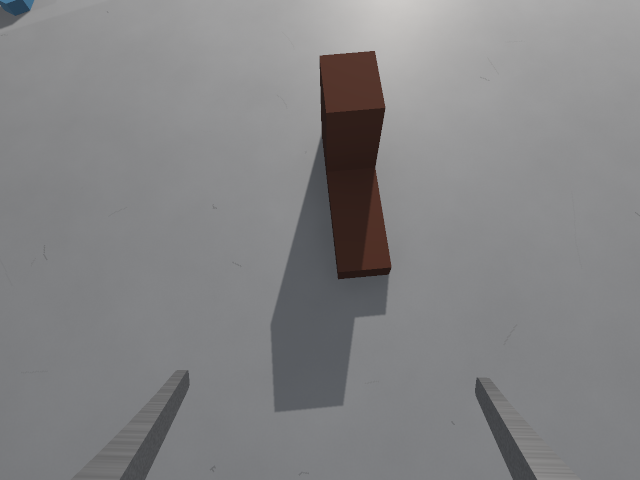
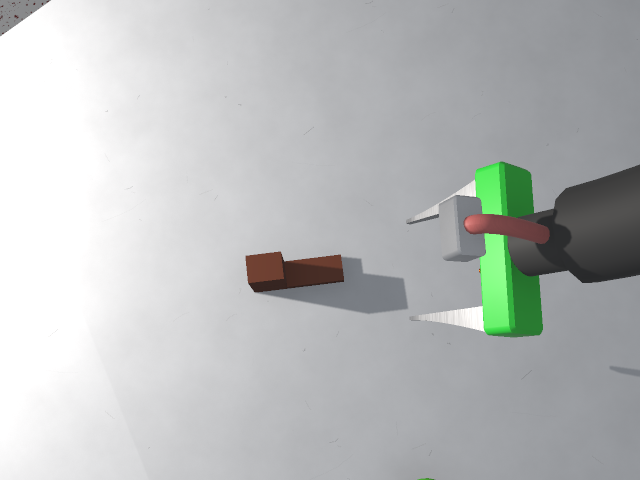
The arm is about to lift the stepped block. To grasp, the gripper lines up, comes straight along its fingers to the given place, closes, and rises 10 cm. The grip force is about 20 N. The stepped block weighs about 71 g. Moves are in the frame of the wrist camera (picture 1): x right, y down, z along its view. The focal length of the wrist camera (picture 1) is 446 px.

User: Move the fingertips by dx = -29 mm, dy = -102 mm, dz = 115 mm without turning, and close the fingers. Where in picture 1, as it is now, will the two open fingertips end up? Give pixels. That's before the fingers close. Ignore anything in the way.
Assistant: (196, 137) and (352, 138)

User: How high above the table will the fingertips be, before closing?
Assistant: 18 mm

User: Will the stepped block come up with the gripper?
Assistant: No

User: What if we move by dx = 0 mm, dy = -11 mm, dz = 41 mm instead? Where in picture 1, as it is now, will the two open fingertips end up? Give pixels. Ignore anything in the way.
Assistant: (218, 317) and (439, 322)

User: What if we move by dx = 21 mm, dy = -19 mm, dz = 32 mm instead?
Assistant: (266, 302) and (500, 306)

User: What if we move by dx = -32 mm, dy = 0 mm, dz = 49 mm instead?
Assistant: (147, 341) and (357, 346)
